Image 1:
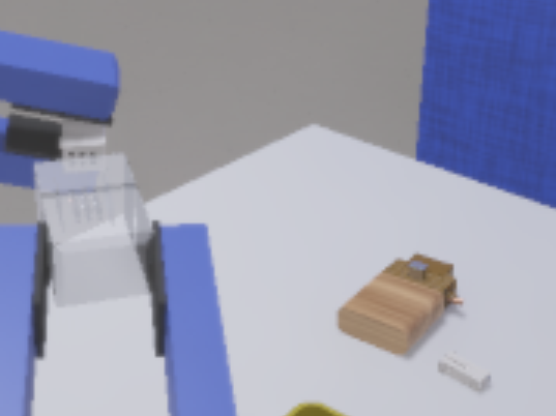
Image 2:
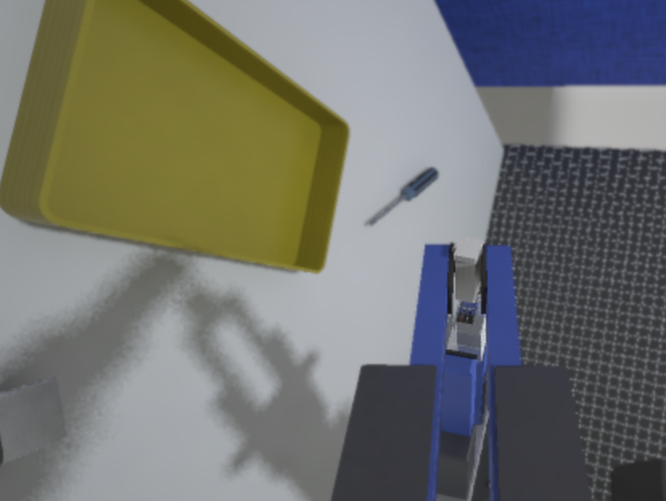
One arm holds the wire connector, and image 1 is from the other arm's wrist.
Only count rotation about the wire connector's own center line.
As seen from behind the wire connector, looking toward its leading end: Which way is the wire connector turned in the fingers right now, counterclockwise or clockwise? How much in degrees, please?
15 degrees clockwise
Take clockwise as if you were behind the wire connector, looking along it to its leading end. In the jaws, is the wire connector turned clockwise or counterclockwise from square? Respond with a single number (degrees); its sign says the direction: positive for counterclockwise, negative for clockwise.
-15
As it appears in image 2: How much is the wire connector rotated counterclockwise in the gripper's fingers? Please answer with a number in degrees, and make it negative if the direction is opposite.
-15
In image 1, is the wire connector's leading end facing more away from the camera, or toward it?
toward
